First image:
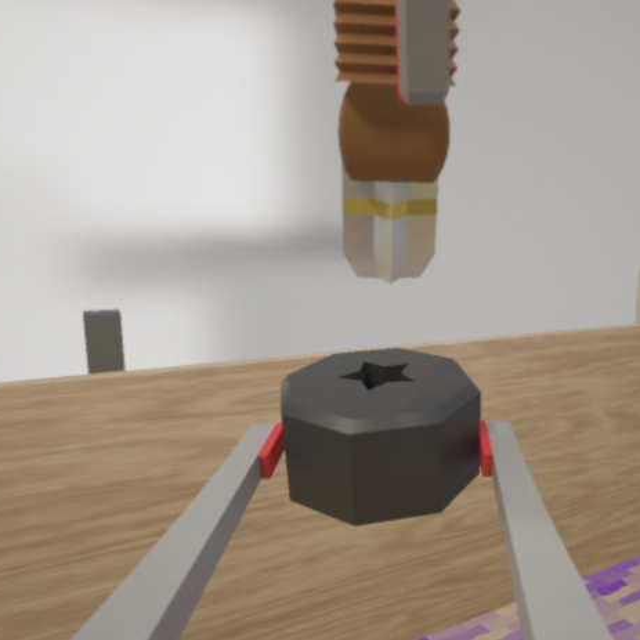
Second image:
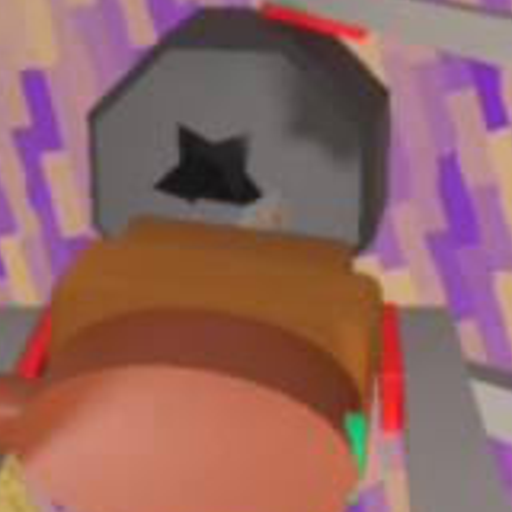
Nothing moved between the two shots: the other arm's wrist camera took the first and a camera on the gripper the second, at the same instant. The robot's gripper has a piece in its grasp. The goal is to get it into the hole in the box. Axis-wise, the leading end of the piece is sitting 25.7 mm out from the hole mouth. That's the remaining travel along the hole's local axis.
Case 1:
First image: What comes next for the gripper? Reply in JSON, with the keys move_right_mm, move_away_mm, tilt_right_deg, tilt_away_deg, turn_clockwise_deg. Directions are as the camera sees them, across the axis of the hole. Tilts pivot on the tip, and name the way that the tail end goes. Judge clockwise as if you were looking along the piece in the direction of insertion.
{"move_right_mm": -2.9, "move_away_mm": 11.7, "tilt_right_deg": -3, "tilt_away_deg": 5, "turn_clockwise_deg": 16}
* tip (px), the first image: [388, 274]
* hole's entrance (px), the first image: [378, 374]
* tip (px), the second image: [257, 235]
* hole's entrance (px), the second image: [211, 176]
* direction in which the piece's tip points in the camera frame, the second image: [0.06, -0.22, 0.97]
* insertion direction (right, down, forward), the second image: [0.15, -0.25, 0.96]
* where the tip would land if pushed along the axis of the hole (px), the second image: [292, 173]
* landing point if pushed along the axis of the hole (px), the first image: [392, 394]
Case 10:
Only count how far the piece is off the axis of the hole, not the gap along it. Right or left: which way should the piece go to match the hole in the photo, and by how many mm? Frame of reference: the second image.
Left, 12.0 mm
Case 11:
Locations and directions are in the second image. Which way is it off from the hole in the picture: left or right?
Right
